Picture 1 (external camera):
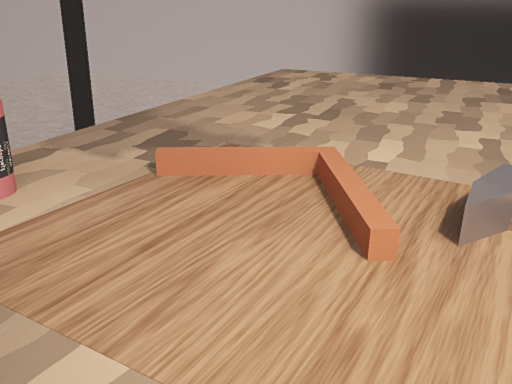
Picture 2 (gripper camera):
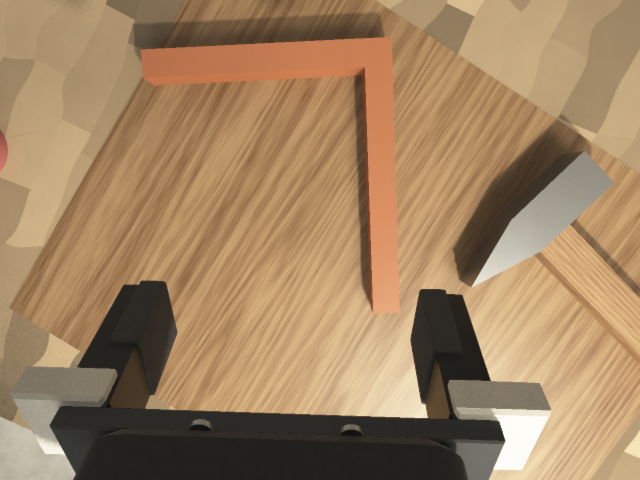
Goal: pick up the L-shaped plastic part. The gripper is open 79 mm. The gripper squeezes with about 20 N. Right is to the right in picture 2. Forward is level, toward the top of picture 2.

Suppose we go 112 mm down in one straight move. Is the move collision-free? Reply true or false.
true
